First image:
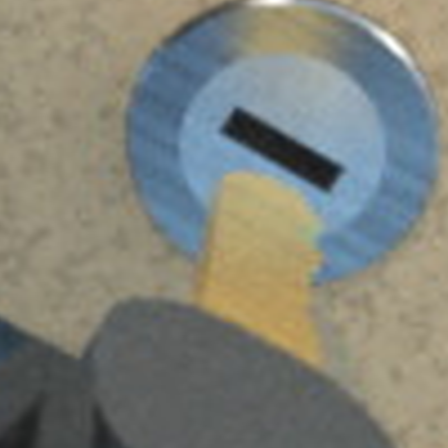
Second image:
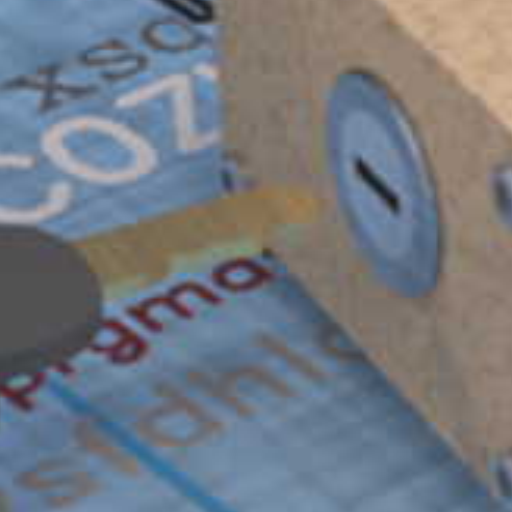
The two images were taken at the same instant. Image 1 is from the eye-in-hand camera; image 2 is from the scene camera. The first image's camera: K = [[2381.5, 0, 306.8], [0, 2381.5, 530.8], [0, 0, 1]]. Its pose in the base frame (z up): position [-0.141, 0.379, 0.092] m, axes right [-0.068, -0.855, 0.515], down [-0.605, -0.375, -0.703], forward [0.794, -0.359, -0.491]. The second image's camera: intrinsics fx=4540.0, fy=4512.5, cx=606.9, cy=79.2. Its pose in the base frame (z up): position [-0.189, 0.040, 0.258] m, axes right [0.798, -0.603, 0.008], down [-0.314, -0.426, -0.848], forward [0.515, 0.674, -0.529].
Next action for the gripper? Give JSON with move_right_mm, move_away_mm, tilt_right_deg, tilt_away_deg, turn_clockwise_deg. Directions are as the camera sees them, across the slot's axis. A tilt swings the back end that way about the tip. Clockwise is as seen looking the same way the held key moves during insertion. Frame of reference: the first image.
{"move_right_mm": 0.2, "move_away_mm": -0.2, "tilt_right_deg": 0, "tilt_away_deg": 0, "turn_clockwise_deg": 0}
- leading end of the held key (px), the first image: [275, 194]
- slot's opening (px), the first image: [282, 150]
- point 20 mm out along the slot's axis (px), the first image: [267, 284]
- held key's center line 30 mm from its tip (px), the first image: [246, 422]
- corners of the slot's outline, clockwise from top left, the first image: [236, 104], [346, 167], [328, 194], [218, 132]
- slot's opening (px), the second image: [377, 184]
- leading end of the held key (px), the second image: [312, 206]
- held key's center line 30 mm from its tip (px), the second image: [8, 295]
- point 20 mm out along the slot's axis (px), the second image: [179, 244]
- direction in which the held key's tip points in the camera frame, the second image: [0.87, -0.25, 0.42]
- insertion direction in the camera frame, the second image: [0.87, -0.26, 0.43]
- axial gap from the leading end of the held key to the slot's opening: 7 mm
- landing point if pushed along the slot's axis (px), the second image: [376, 186]
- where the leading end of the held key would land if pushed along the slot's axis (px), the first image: [279, 152]
